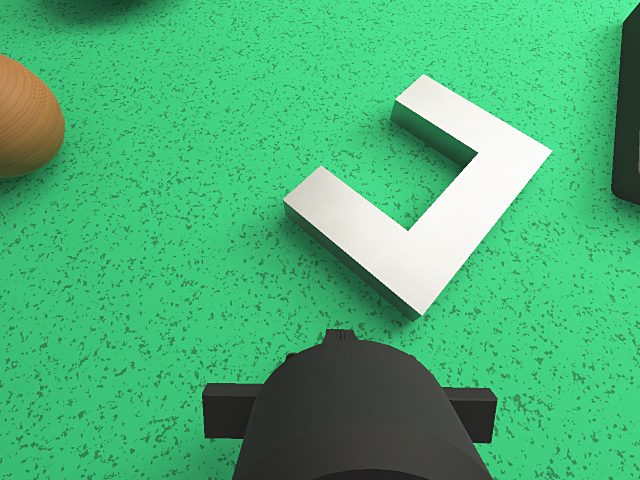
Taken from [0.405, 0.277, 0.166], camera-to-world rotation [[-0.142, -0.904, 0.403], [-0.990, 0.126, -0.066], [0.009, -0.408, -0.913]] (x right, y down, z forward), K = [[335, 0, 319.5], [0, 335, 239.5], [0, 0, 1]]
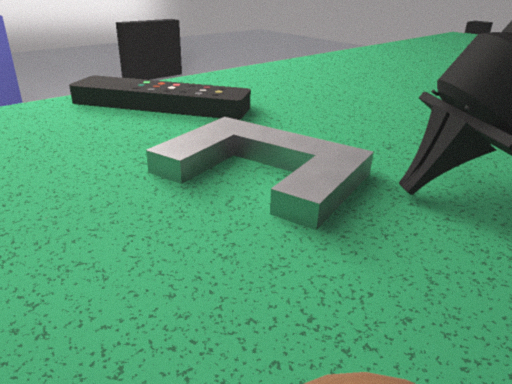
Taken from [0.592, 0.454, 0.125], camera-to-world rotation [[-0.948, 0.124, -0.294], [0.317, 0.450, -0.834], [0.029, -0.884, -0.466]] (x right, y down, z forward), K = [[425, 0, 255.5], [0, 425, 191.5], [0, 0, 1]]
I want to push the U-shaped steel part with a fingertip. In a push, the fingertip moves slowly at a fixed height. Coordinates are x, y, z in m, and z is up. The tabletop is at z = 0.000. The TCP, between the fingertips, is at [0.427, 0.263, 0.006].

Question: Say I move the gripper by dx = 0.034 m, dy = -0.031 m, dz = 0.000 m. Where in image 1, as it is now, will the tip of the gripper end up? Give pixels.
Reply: [387, 257]

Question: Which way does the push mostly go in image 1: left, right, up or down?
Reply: up

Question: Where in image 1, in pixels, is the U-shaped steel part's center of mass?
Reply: [430, 191]

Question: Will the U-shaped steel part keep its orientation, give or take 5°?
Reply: Yes.
